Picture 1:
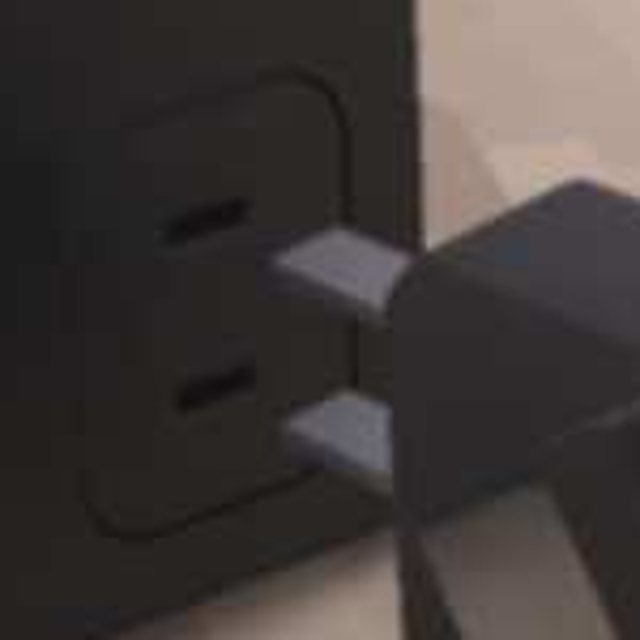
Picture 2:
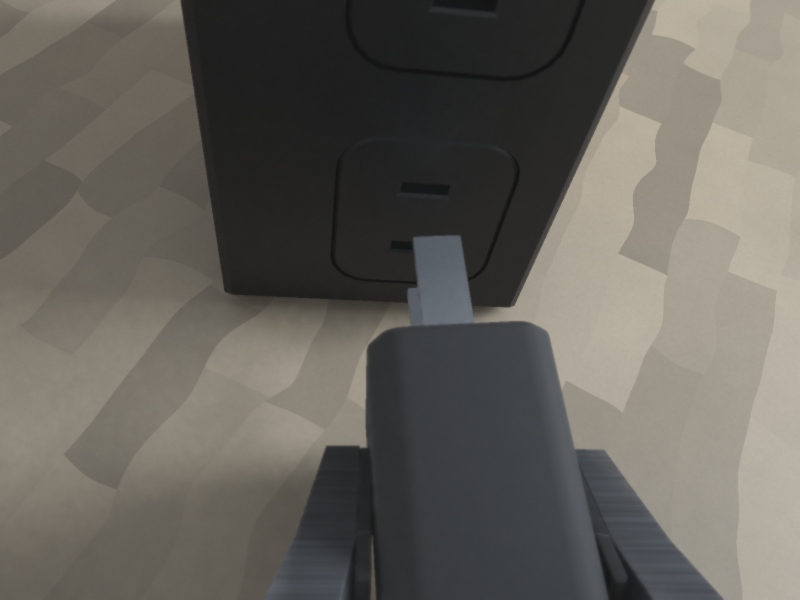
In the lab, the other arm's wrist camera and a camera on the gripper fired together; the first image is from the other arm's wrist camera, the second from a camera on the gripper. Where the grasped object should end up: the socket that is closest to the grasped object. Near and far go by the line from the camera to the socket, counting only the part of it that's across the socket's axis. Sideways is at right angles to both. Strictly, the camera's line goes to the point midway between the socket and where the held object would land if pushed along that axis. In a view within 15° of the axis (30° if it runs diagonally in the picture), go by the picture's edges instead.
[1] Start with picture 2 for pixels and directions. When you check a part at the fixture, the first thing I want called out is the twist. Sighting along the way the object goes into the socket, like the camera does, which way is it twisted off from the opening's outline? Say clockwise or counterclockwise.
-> counterclockwise
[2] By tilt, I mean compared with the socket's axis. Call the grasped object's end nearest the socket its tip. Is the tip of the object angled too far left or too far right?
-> Too far left
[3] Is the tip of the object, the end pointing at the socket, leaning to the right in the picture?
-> No
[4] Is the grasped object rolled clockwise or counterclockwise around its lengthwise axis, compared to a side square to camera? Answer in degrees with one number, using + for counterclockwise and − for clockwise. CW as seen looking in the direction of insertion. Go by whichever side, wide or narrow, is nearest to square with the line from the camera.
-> -9
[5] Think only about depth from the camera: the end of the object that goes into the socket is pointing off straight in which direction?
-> Toward the camera
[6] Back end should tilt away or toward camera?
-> toward
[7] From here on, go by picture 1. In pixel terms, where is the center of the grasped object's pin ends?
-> (306, 334)
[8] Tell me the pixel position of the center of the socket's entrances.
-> (215, 307)
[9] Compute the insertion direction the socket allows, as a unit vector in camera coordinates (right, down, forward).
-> [-0.57, -0.22, 0.79]
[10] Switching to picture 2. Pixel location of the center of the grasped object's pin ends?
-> (431, 264)
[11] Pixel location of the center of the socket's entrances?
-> (418, 220)
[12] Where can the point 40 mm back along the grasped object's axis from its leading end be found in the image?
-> (470, 559)
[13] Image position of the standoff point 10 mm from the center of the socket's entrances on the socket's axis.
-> (421, 274)
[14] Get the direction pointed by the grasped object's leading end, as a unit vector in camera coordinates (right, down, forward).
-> [-0.08, -0.85, 0.52]
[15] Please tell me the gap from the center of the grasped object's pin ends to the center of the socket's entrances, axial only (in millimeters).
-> 8.1 mm
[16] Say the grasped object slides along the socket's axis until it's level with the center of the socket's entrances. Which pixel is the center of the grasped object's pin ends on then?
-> (428, 221)
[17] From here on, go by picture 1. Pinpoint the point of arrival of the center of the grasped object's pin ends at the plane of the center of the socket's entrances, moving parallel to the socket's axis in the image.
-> (232, 301)
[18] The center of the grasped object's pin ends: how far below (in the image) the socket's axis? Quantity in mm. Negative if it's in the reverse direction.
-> -0.8
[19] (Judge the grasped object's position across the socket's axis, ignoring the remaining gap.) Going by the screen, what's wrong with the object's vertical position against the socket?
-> It's high
